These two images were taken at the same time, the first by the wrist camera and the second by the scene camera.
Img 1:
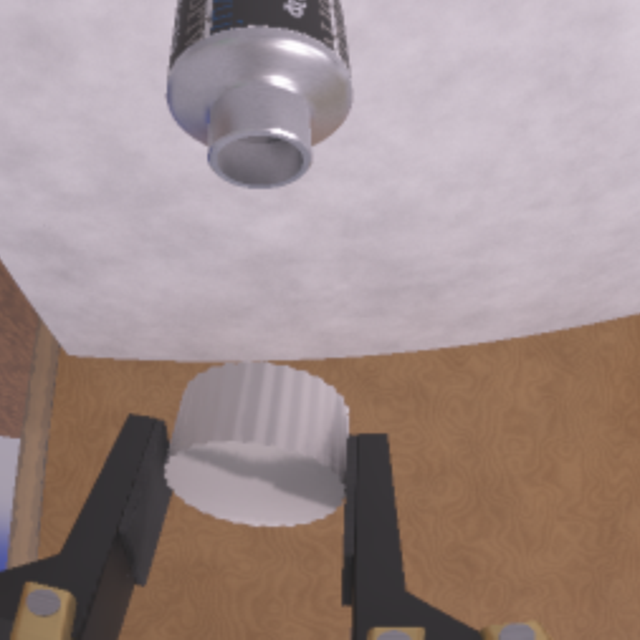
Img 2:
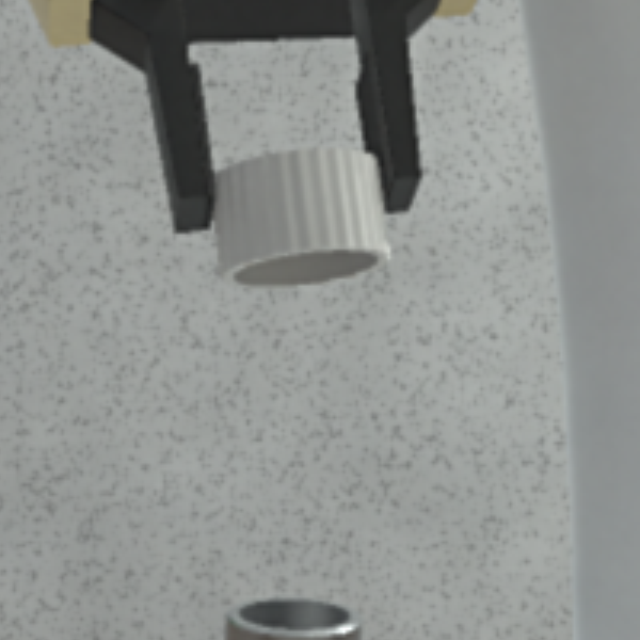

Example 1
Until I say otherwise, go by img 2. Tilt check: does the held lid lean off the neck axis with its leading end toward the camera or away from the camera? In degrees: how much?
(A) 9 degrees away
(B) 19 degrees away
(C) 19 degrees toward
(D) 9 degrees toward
C
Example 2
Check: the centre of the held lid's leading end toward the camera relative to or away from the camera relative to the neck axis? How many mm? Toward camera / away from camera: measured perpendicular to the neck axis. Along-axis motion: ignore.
away, 1.9 mm
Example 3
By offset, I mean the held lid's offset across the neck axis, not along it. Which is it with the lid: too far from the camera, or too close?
Too far from the camera, 1.9 mm.
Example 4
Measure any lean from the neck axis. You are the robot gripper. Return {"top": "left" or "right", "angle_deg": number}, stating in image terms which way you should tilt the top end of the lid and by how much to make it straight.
{"top": "right", "angle_deg": 9}
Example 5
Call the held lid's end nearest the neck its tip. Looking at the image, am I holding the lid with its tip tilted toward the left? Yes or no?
No
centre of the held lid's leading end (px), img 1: [265, 411]
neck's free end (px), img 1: [260, 161]
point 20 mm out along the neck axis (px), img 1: [261, 232]
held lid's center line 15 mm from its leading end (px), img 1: [256, 474]
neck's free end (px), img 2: [294, 614]
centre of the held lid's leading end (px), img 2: [306, 269]
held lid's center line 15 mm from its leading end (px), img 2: [295, 188]
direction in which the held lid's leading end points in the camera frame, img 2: [0.13, 0.96, -0.25]
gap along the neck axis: 62.6 mm
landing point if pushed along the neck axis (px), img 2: [293, 611]
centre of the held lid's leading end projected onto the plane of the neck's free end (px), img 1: [259, 157]
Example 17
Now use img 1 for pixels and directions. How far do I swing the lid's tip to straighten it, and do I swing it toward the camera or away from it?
20°, toward the camera
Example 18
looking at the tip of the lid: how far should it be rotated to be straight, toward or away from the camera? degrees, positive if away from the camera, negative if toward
-20°
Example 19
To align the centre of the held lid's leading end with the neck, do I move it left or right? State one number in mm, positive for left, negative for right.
-0.1
